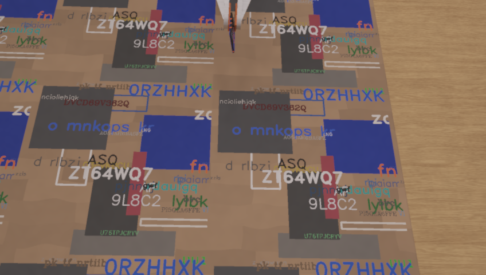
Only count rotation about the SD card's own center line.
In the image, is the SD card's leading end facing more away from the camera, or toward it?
toward
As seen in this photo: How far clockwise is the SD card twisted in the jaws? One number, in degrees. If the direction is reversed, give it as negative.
-10
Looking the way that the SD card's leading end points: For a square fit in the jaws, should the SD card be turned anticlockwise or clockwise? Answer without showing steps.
anticlockwise
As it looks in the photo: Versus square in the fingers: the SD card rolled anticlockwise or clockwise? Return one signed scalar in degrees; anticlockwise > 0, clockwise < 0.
10
